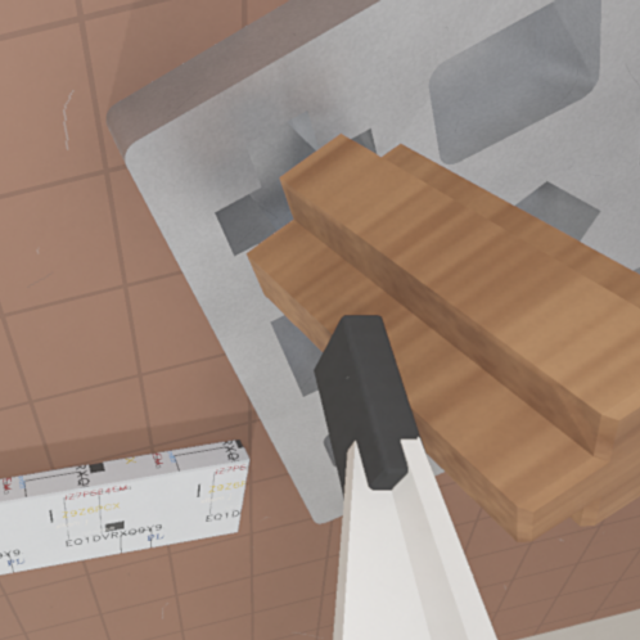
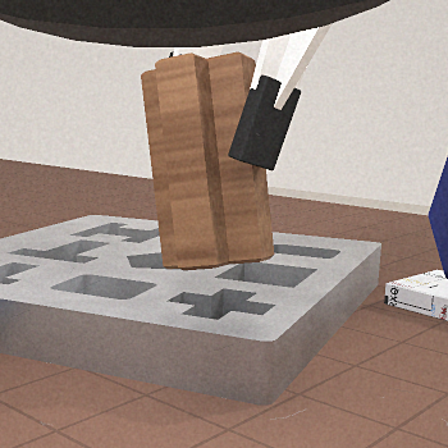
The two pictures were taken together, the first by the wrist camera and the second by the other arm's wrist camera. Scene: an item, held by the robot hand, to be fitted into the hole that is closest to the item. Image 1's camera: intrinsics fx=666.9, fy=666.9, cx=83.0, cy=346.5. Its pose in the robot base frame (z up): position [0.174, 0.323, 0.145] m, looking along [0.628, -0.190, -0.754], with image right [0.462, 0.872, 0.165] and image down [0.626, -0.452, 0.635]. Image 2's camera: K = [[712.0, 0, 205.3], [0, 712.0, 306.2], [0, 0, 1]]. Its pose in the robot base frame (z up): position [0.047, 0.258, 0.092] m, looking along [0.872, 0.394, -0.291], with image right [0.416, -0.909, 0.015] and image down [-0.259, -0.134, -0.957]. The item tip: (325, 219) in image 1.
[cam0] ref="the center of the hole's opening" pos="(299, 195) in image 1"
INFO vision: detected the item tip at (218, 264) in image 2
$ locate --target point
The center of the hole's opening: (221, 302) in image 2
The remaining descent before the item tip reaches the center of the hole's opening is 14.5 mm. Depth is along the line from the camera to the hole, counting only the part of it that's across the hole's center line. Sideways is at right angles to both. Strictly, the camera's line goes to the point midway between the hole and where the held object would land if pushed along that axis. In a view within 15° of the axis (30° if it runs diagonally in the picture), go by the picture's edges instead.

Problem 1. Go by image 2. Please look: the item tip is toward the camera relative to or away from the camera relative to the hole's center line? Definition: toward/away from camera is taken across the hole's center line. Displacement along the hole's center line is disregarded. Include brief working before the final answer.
Image 2: tip at (218, 264), hole at (221, 302)
Image 1: tip at (325, 219), hole at (299, 195)
Let g be the gap along the axis, d the offset away from image 2's camera, and s the offset to the right in image 2
s ≈ -1.0 mm
In image 2 it looks 13.2 mm out along the axis: 0.96 g + 0.29 d = 13.2
In image 1 it looks 7.1 mm out along the axis: 0.62 g + 0.78 d + 0.09 s = 7.1
Solving: g = 14.4 mm, d = -2.3 mm
So: Toward
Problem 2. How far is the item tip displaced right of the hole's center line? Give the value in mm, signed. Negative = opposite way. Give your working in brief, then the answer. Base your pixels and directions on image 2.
Tip at (218, 264), hole at (221, 302)
Gap along the axis ≈ 14.5 mm
Pushed straight in, it lands at (218, 304)
Its miss has a component of 2.9 px left
Scale that way ≈ 2.87 px/mm
Offset = 2.9 / 2.87 = 1.0 mm
So: -1.0
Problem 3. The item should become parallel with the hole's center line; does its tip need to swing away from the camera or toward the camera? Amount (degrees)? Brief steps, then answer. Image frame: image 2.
If it were straight, the item would be seen about 77° from end-on
It's seen about 86° from end-on
Its tail end leans 86 - 77 = 9° away from the camera, so its tip points toward the camera
So: 9 degrees away
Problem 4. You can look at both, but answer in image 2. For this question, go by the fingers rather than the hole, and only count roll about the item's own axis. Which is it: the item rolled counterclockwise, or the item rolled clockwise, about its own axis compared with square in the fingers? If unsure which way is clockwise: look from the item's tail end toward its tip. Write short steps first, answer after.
Across its tip, its midline runs from (175, 267) to (265, 260)
Square in the fingers, that would run from (190, 264) to (250, 263)
So it's rolled about 29° counterclockwise
So: Counterclockwise
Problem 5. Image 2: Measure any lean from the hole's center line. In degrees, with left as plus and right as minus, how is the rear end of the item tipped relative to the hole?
+7°
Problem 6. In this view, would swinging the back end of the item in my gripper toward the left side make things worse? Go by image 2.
Yes
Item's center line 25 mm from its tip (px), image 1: (414, 286)
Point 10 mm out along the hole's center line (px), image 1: (318, 217)
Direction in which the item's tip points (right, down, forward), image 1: [-0.37, -0.60, 0.71]
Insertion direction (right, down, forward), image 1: [-0.16, -0.64, 0.75]
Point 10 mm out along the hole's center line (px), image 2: (221, 275)
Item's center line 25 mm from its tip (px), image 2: (210, 190)
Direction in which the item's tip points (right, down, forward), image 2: [0.11, 0.99, 0.12]
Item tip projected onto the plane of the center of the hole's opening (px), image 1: (296, 187)
